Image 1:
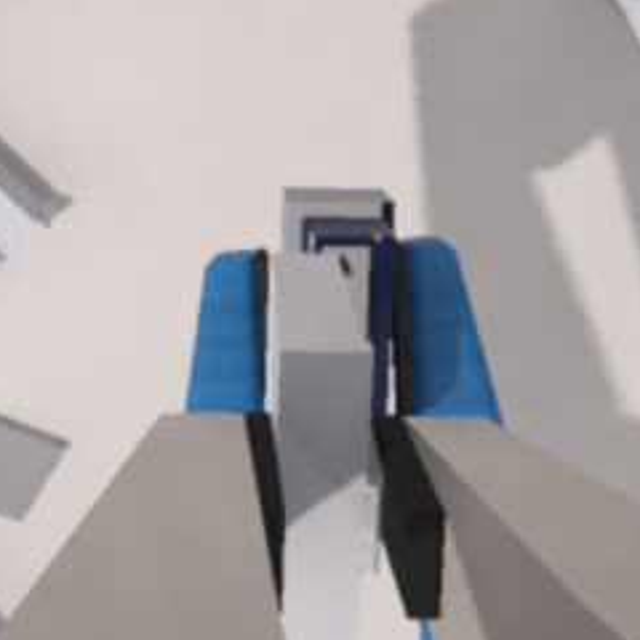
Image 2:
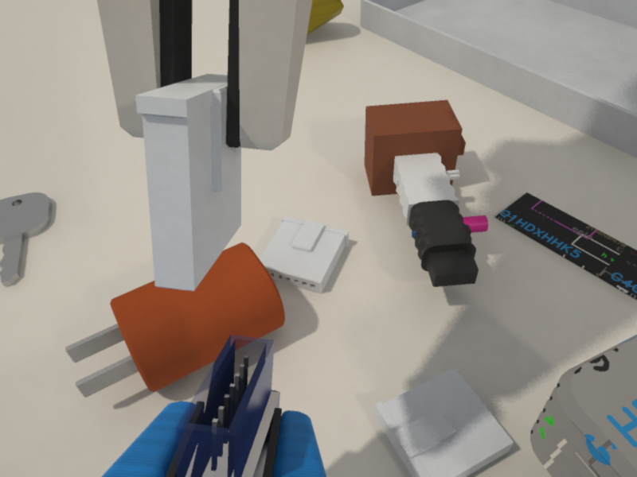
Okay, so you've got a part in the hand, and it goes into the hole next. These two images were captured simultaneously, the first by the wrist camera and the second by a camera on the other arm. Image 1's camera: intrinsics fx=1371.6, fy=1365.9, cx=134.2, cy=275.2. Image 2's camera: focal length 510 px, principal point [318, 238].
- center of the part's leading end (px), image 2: [203, 253]
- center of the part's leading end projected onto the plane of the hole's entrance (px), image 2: [202, 360]
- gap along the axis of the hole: 19.3 mm
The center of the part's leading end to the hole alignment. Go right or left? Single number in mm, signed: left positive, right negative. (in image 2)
-4.9
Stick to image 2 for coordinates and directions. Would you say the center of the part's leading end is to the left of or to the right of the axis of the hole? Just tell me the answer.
left
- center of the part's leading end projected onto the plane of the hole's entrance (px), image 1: [286, 332]
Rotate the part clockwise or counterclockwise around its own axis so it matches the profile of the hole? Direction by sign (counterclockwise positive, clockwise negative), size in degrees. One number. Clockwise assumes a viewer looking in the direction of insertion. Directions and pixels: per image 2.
0
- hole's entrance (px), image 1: [347, 367]
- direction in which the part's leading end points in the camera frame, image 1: [0.06, -0.30, 0.95]
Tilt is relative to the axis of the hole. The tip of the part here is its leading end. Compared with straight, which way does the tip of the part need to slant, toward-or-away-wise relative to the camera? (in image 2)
Toward the camera
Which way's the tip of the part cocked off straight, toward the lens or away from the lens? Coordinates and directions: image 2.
Away
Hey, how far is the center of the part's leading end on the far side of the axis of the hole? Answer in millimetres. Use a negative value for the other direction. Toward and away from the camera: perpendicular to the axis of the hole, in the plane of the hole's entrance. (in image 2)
5.1
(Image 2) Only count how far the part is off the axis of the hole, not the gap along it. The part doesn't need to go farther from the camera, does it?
No, it doesn't.
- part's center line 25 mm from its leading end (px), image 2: [198, 89]
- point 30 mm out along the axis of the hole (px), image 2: [238, 195]
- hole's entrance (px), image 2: [232, 377]
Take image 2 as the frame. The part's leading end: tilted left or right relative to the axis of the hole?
right
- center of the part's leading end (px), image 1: [298, 386]
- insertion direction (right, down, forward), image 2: [-0.08, 0.95, 0.31]
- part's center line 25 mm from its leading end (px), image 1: [318, 524]
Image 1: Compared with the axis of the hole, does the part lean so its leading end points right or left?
right
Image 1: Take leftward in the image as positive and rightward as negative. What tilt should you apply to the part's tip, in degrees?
2°
